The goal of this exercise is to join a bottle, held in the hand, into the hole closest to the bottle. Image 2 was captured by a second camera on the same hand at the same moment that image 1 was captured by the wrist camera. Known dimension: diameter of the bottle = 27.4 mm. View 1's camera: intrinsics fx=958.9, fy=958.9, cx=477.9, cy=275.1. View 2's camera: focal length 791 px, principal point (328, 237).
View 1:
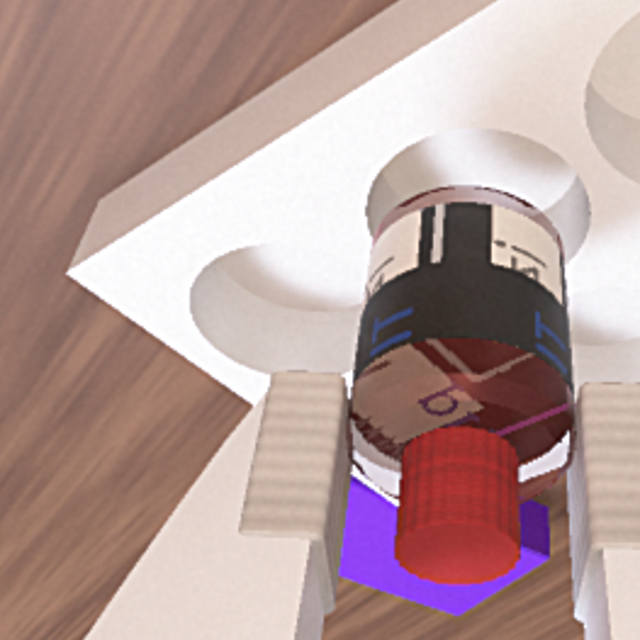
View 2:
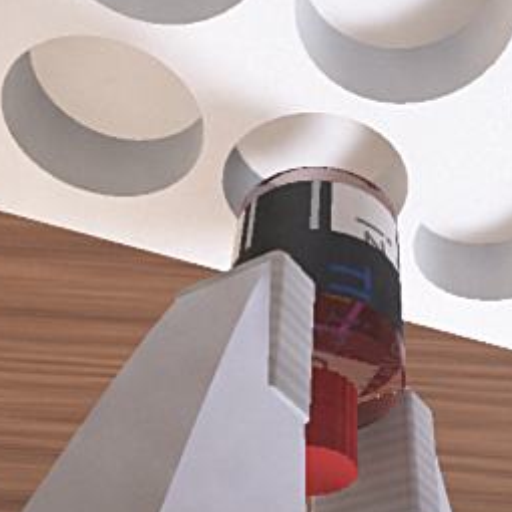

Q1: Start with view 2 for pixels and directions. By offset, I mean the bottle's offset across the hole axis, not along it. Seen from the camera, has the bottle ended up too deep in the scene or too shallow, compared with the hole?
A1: Too deep
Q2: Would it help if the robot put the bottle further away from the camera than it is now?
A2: No
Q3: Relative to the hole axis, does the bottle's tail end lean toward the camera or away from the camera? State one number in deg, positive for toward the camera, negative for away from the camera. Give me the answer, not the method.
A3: 0
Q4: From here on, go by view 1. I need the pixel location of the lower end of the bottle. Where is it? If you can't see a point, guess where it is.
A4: (467, 250)
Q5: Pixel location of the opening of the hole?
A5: (477, 219)
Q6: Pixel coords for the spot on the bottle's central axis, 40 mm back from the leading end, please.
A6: (459, 493)
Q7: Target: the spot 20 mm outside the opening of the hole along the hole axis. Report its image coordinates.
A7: (475, 320)
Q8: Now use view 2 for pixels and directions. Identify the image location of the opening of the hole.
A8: (315, 188)
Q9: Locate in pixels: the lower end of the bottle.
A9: (318, 219)
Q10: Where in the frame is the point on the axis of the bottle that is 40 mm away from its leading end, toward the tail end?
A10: (308, 420)
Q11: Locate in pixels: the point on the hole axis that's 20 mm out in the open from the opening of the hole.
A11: (311, 271)
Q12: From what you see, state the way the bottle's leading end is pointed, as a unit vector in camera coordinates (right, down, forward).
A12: [0.02, -0.71, 0.70]
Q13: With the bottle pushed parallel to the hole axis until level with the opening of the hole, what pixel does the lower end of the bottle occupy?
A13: (319, 193)
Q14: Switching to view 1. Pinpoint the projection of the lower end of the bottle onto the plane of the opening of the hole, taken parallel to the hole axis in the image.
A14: (468, 219)
